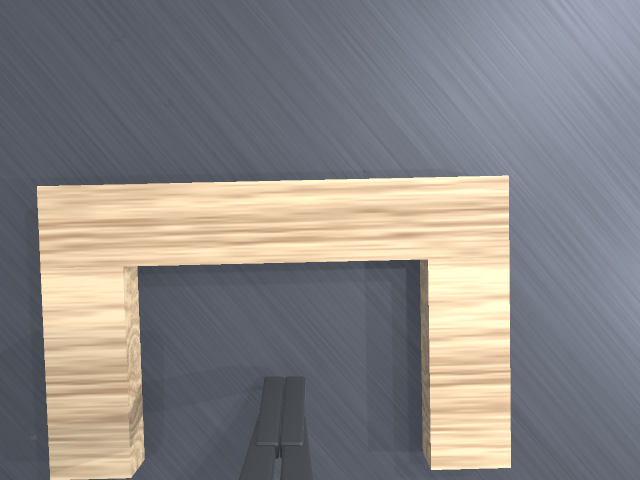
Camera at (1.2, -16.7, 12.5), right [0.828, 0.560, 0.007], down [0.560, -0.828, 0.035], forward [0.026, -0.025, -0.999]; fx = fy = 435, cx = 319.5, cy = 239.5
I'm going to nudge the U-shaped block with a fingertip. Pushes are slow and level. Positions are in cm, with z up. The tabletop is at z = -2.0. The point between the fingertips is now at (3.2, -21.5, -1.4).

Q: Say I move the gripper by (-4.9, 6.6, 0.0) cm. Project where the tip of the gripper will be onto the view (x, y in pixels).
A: (273, 129)

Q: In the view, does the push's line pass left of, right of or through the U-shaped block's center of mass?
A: Through it

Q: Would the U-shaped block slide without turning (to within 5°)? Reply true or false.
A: true
